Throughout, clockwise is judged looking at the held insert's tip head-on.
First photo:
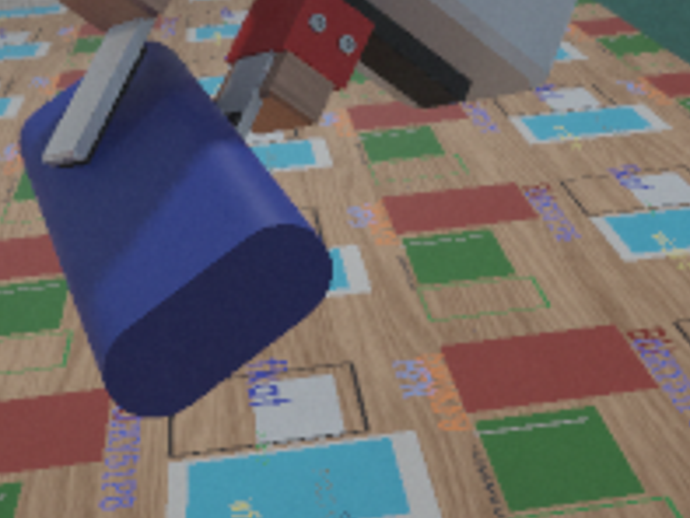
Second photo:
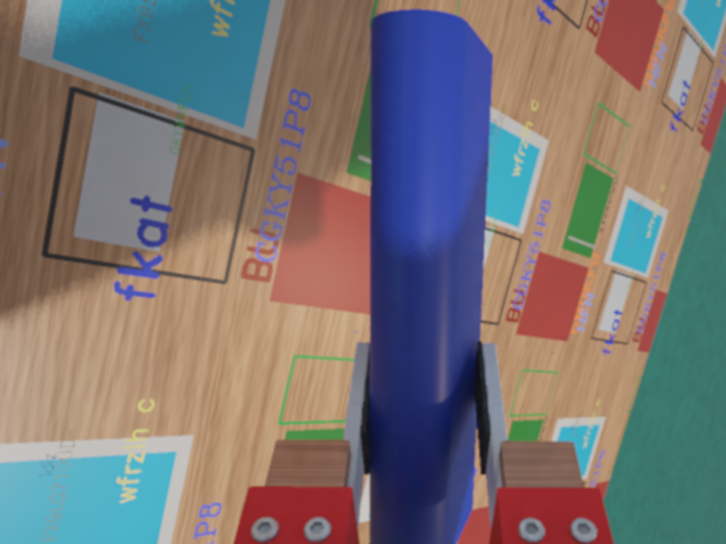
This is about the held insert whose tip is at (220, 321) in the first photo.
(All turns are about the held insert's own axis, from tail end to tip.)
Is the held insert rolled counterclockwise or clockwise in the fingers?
clockwise

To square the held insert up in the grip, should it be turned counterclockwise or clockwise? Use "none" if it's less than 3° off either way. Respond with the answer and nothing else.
counterclockwise
